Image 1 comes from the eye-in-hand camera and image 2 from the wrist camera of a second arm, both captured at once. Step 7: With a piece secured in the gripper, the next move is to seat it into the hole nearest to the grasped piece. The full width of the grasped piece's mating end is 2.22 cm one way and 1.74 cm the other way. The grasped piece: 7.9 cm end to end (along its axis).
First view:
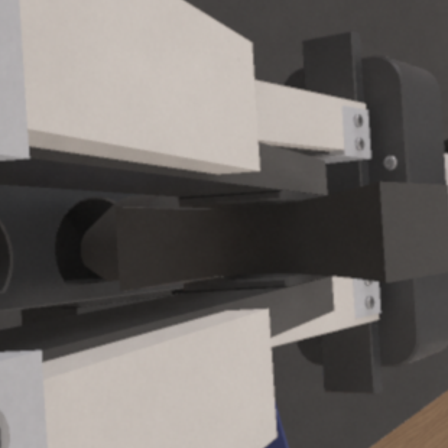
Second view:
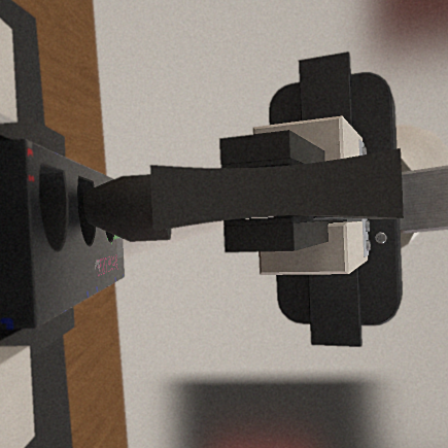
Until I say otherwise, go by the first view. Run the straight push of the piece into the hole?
Yes. It's lined up and straight, so push it straight in.
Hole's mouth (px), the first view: [100, 250]
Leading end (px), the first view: [101, 250]
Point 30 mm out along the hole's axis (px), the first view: [206, 243]
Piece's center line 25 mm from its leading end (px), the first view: [188, 244]
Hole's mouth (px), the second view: [87, 203]
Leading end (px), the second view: [88, 203]
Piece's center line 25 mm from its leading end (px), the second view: [178, 198]
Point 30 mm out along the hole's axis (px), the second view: [196, 197]
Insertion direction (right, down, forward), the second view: [-0.99, 0.05, 0.14]
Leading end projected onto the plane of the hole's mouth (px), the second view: [87, 203]
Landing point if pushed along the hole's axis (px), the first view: [100, 250]
